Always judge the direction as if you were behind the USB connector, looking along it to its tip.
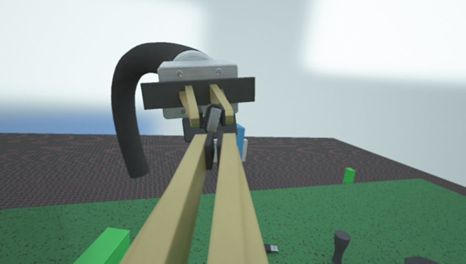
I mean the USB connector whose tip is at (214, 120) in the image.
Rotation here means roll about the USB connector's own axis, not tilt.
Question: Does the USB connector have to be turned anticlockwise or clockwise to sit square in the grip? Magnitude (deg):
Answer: Clockwise, 18°

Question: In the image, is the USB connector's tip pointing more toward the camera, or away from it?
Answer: Toward
